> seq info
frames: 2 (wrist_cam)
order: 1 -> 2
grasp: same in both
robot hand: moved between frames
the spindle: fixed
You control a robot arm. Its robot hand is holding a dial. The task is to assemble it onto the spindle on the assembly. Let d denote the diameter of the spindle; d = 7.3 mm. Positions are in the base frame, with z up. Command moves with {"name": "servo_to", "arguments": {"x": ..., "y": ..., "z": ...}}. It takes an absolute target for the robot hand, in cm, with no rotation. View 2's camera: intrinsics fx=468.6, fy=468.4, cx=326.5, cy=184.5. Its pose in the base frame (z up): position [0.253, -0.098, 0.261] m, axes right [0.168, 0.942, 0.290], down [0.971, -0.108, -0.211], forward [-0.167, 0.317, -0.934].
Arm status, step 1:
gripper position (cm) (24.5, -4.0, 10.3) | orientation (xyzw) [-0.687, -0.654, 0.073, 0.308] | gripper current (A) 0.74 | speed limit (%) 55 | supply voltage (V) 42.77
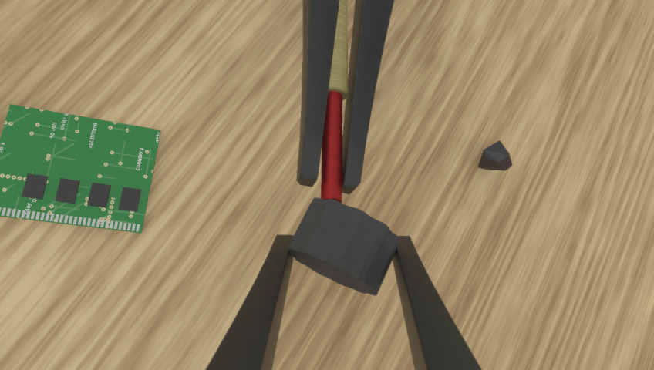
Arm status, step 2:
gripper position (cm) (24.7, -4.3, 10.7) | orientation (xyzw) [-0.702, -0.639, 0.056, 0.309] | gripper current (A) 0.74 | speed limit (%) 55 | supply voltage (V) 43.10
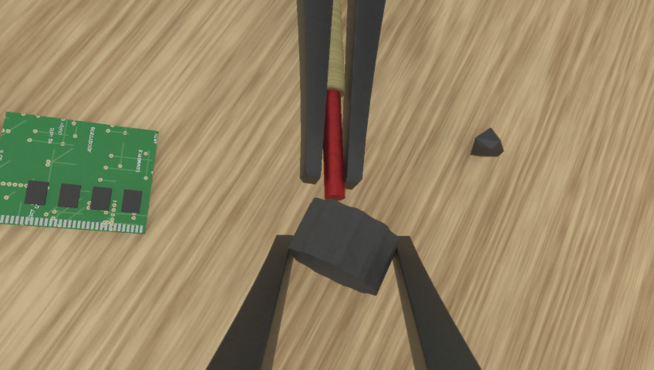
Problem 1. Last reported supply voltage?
43.10 V
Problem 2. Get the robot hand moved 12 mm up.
{"name": "servo_to", "arguments": {"x": 24.7, "y": -4.3, "z": 11.9}}
